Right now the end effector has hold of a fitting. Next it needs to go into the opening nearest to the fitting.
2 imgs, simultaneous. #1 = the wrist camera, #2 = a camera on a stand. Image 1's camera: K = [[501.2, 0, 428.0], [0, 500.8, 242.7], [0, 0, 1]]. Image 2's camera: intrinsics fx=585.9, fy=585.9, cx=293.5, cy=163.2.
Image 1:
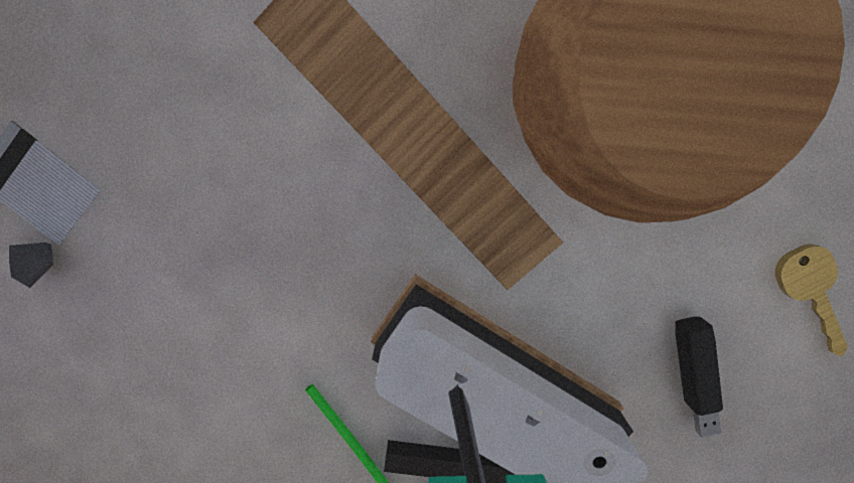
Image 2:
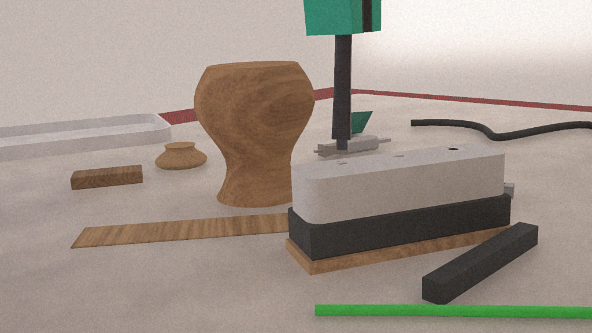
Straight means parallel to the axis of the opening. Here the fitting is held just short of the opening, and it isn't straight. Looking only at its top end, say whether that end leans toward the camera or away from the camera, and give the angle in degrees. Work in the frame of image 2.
Away from the camera, 2°
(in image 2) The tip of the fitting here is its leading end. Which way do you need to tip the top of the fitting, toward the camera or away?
toward
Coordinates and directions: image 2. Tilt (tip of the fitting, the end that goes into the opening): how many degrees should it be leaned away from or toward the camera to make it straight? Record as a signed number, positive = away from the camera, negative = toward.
2°
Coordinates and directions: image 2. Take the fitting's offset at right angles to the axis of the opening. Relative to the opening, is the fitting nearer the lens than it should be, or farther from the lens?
Nearer
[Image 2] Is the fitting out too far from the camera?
No
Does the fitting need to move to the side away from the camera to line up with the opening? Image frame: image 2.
Yes
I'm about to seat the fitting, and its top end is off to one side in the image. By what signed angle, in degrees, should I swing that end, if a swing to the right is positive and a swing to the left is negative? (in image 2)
-3°
